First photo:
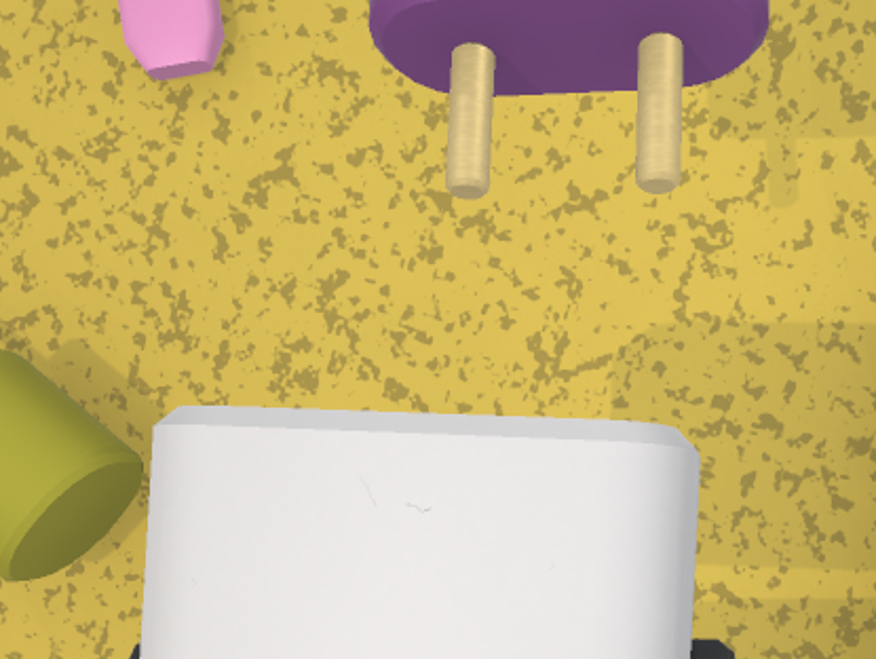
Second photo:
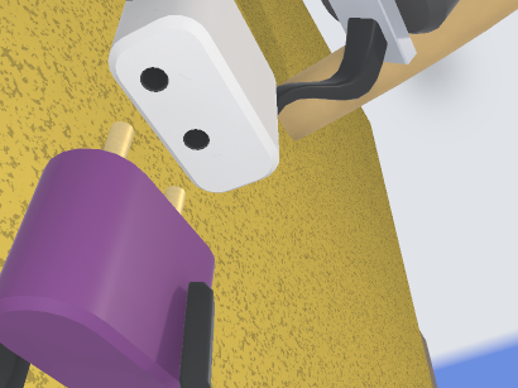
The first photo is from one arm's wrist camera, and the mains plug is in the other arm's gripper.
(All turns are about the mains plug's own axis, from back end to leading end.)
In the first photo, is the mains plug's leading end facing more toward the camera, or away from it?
toward
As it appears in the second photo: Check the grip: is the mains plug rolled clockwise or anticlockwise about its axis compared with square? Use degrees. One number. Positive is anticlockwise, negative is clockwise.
26
